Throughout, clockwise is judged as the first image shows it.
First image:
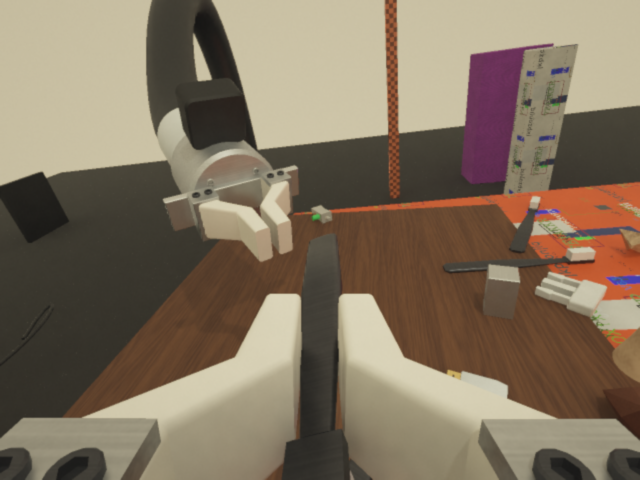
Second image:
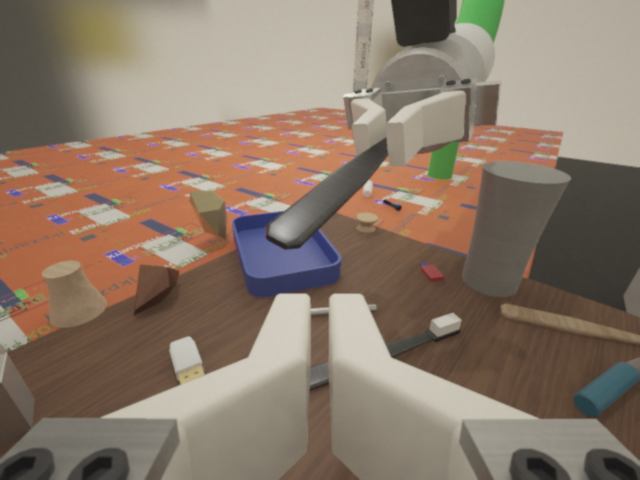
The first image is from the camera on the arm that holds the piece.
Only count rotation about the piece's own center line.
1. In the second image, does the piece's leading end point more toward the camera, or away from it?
Toward
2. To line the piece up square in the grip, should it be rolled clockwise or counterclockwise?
Clockwise
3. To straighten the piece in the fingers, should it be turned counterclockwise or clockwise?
Clockwise
